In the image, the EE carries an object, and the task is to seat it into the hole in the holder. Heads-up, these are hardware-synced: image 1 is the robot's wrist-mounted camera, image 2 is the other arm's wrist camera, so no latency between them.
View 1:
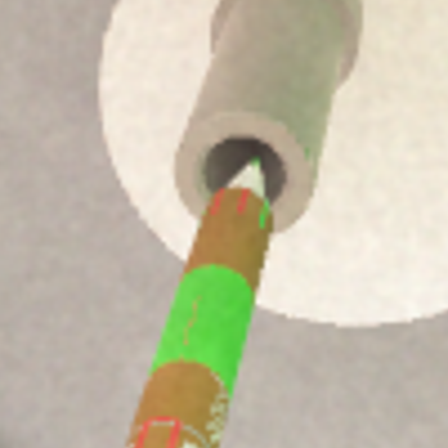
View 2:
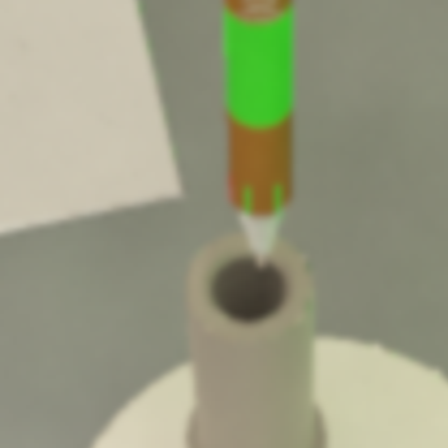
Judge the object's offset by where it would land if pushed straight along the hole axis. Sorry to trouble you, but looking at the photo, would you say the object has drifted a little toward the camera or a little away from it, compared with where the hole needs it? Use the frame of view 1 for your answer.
toward
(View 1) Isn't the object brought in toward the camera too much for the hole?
Yes
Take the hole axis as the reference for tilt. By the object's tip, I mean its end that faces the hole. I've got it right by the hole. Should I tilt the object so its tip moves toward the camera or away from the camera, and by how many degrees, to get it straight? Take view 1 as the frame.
Tip toward the camera, 2°
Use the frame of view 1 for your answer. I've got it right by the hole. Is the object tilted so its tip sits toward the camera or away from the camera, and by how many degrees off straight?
Tip away from the camera, 2°
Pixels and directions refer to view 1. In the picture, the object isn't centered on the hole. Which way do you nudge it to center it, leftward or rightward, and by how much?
Leftward, 0.9 mm
